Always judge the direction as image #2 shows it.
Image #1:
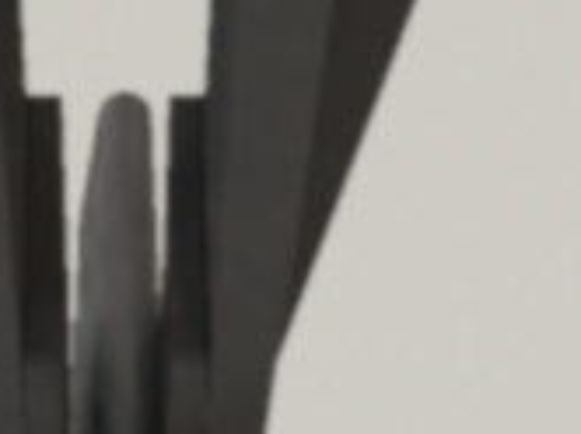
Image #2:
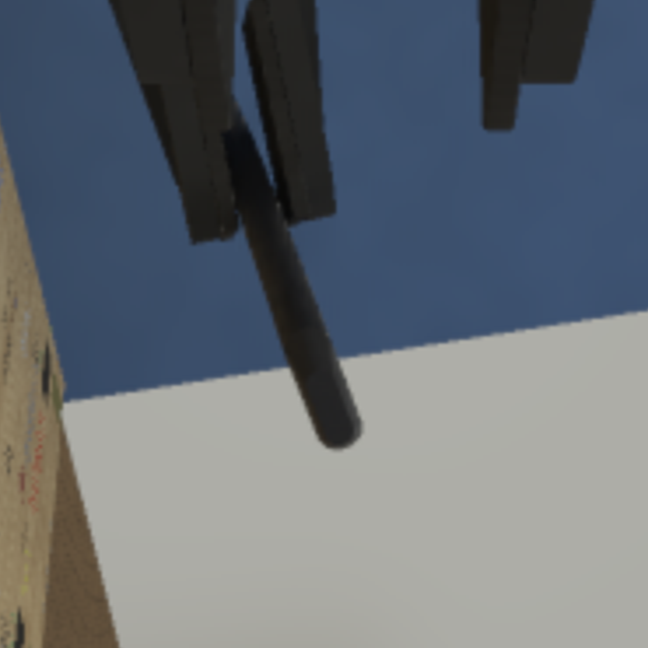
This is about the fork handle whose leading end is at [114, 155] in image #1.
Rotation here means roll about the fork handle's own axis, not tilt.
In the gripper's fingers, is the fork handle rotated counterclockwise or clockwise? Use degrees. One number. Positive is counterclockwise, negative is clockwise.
10
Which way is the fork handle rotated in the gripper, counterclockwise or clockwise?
Counterclockwise
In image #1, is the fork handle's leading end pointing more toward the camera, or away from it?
Away
